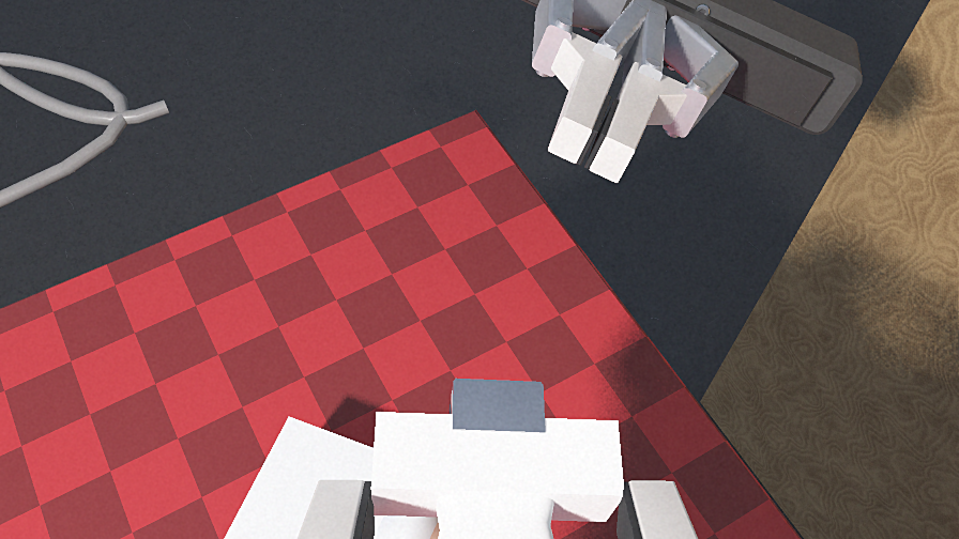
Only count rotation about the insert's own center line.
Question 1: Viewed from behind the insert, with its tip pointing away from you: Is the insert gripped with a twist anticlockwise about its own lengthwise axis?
no
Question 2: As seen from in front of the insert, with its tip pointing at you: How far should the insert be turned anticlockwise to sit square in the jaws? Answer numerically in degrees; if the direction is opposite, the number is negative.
-5
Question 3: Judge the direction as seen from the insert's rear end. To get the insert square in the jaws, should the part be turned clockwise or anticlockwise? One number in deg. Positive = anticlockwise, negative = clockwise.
5
